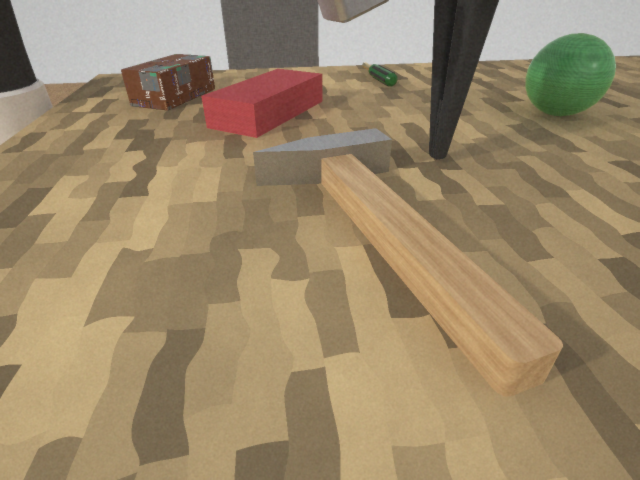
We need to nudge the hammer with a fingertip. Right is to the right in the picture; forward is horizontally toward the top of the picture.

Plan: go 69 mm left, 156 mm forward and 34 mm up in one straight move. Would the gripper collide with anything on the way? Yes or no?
No
